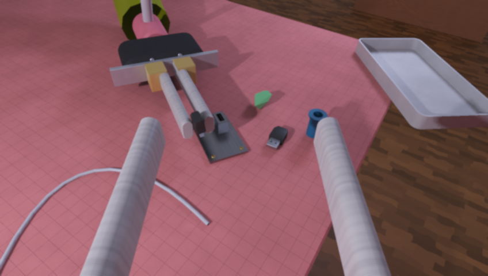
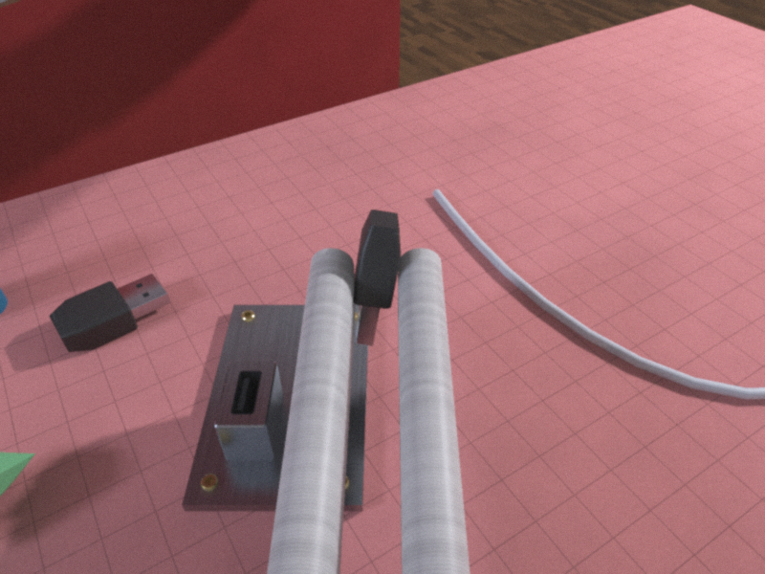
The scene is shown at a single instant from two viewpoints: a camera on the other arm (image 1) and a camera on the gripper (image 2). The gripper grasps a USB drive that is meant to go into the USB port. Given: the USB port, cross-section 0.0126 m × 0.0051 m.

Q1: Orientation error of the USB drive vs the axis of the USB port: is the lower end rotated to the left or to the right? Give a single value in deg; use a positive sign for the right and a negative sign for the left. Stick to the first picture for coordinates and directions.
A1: 3

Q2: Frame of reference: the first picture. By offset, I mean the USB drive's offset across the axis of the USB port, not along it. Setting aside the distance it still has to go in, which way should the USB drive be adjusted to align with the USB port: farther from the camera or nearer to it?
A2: Farther

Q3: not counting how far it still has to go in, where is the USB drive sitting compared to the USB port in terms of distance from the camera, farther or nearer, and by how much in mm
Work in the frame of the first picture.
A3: nearer, 25.1 mm

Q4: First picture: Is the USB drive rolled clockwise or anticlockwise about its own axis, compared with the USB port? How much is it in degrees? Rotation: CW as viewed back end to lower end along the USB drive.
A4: 0°

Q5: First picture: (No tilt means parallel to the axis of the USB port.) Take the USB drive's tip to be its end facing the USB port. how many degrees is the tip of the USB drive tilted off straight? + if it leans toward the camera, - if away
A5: -20°

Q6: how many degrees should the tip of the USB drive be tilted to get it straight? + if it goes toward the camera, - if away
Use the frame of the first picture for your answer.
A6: +20°
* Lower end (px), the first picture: [200, 132]
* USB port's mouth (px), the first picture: [220, 117]
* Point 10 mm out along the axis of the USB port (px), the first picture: [220, 110]
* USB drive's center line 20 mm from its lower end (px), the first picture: [198, 122]
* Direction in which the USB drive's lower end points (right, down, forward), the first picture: [-0.03, 0.43, 0.90]
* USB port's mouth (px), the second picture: [246, 392]
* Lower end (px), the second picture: [364, 333]
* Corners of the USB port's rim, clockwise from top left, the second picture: [240, 371], [261, 371], [252, 413], [231, 413]
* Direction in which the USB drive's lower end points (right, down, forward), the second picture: [-0.17, 0.89, 0.42]
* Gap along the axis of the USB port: 2.3 mm
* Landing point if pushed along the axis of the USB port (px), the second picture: [364, 339]
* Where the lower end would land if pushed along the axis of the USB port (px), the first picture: [200, 133]

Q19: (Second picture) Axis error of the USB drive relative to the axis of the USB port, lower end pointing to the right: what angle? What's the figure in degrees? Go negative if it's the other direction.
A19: -13

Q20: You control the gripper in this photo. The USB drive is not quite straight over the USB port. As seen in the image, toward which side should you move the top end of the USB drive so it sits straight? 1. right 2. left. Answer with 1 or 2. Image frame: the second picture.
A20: 2
